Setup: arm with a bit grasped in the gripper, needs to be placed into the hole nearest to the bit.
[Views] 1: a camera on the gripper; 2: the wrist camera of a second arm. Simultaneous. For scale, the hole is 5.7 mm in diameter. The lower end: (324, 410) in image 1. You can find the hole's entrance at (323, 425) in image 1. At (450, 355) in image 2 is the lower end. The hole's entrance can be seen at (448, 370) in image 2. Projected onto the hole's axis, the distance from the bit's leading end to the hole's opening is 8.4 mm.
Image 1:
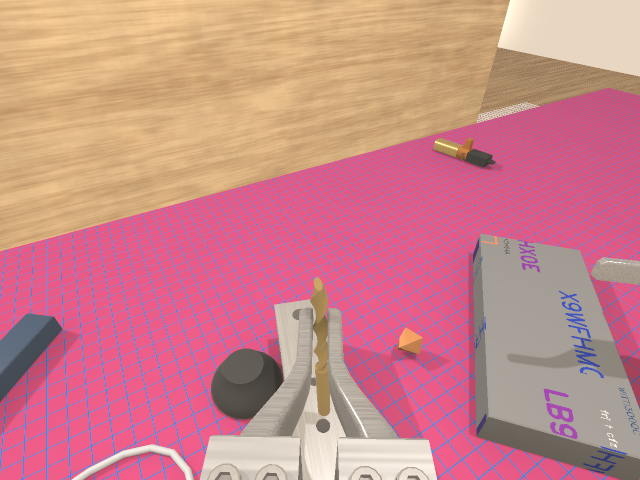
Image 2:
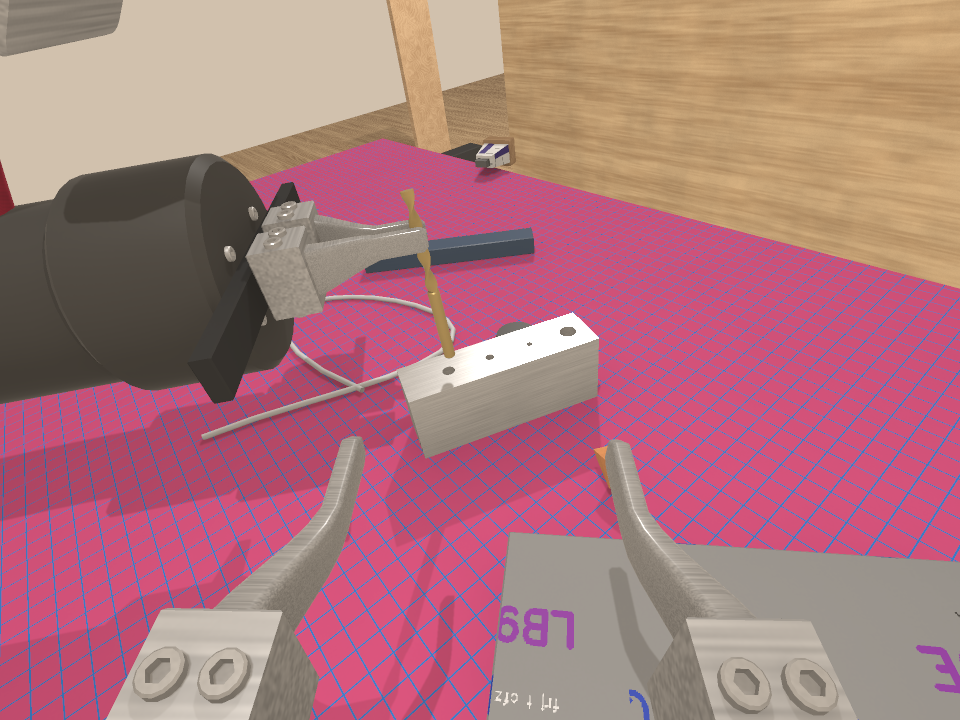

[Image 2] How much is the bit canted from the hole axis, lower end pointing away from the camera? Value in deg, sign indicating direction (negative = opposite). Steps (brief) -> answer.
If it were straight, the bit would be seen about 53° from end-on
It's seen about 55° from end-on
Its top leans 55 - 53 = 2° away from the camera, so its lower end points towards the camera
So: -2
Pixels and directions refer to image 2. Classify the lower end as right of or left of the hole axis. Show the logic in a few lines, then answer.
Lower end at (450, 355), hole at (448, 370)
Gap along the axis ≈ 8.4 mm
Pushed straight in, it lands at (453, 370)
Its miss has a component of 4.6 px right
Scale that way ≈ 2.25 px/mm
Offset = 4.6 / 2.25 = 2.0 mm
So: right
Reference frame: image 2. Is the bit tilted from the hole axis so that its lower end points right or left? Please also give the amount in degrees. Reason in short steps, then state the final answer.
Lower end at (450, 355)
50 mm back along its center line: (422, 250)
If it were straight, that would be at (427, 250)
The difference has a component of 5.3 px left
At about 2.68 px/mm, that's 5.3 / 2.68 = 2.0 mm
Its top leans asin(2.0 / 50) = 2° that way, so its lower end points right
So: right, 2 degrees
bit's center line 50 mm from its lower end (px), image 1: (320, 335)
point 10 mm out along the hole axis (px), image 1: (323, 413)
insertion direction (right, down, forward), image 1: [0.01, 0.77, 0.64]
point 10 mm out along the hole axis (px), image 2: (444, 353)
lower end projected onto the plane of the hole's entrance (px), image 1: (323, 420)
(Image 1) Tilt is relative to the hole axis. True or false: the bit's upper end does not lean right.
true
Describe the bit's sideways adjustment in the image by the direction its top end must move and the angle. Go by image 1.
Right, 2°
